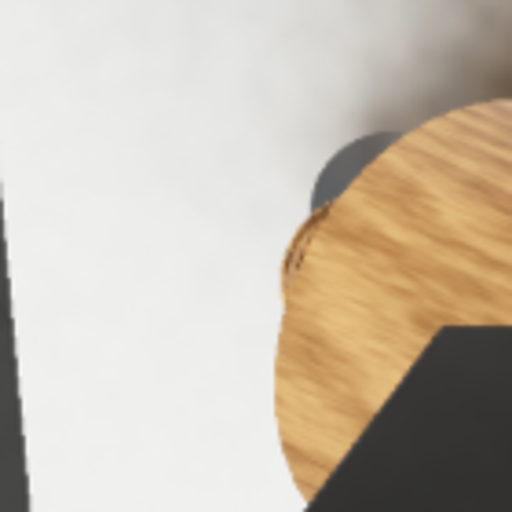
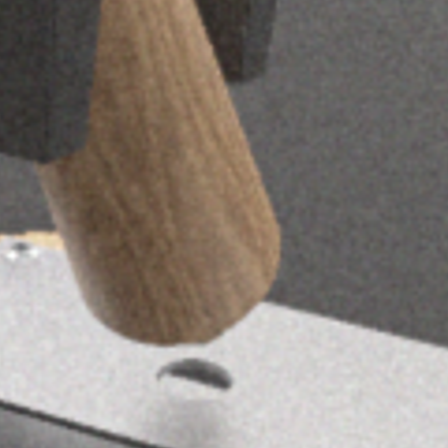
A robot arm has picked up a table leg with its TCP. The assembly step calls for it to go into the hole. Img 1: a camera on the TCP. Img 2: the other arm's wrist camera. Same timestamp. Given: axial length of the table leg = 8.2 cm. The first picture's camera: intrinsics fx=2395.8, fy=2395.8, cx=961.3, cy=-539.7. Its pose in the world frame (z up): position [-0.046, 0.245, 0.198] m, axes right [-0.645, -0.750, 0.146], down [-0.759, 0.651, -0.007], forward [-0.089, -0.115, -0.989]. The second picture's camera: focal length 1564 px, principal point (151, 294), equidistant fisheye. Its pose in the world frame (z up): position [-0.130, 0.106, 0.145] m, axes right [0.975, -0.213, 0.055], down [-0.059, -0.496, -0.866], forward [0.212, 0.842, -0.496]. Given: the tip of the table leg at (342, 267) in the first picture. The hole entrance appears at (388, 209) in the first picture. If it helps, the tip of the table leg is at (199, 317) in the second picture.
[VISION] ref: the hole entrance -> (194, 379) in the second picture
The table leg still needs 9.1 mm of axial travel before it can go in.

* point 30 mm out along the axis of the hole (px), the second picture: (209, 195)

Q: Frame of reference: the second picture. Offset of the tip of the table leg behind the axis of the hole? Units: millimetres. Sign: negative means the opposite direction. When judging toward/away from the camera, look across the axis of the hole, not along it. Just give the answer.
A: 2.5

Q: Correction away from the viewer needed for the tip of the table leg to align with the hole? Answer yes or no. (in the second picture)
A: no
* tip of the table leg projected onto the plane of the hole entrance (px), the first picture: (356, 226)
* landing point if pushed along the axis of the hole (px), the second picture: (194, 369)
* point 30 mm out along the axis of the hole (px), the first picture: (342, 360)
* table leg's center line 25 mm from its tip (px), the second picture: (167, 228)
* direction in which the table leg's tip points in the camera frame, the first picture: [-0.67, 0.03, 0.74]
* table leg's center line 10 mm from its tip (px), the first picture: (416, 300)

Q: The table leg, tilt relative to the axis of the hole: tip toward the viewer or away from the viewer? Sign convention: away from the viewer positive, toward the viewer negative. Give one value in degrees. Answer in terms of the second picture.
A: 32
